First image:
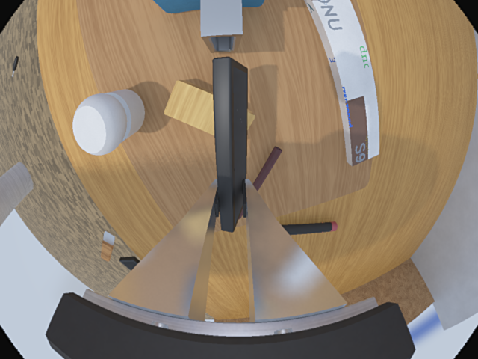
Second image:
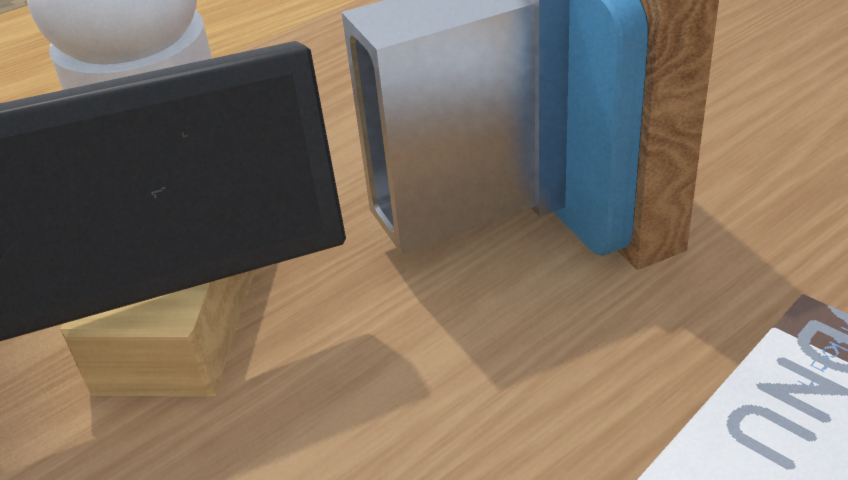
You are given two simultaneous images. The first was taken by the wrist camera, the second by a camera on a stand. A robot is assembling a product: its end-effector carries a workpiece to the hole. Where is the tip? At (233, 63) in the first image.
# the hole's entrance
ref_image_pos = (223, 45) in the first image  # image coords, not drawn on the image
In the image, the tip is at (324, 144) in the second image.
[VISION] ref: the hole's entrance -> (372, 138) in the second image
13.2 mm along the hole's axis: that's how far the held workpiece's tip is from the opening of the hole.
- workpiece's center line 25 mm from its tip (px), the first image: (233, 102)
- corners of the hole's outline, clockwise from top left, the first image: (209, 37), (234, 36), (232, 51), (215, 52)
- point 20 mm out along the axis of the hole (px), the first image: (224, 74)
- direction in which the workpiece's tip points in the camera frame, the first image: [0.00, -0.88, -0.48]
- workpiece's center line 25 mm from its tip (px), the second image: (211, 172)
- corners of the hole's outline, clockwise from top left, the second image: (350, 35), (371, 58), (393, 233), (373, 206)
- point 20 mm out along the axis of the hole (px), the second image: (291, 164)
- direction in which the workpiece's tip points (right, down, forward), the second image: [0.92, -0.26, 0.30]
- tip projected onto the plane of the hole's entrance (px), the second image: (379, 126)
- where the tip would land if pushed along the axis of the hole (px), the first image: (232, 43)
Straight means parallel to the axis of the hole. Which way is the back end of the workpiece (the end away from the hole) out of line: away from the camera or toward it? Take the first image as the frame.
Toward it
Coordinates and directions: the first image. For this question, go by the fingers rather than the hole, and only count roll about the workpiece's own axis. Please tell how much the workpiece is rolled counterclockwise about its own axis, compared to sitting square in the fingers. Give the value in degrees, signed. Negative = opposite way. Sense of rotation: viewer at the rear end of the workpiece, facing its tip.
14
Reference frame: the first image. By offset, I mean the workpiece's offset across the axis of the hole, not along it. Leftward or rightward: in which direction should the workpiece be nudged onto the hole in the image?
Leftward
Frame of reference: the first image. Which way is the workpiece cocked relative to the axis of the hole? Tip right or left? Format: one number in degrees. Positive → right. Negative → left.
1
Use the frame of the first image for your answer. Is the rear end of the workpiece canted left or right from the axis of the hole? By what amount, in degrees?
1° left
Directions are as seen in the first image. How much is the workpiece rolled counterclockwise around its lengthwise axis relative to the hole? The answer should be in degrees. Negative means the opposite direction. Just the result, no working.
17
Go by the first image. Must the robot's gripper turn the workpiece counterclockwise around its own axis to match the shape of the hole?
no
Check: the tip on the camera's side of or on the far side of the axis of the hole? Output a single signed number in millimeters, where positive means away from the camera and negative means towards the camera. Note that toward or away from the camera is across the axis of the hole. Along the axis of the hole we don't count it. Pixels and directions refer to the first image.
-6.6
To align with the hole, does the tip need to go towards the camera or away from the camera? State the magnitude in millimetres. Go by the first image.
6.6 mm away
